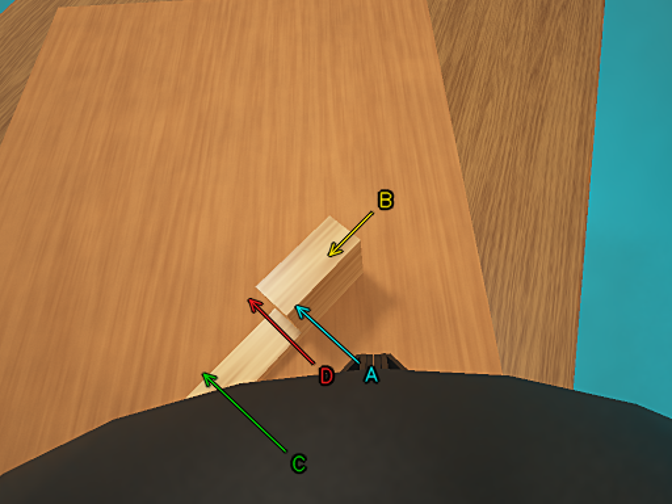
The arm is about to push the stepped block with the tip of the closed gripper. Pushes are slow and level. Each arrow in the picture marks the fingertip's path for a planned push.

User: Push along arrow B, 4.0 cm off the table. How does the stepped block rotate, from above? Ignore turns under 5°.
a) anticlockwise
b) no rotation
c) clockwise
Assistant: b
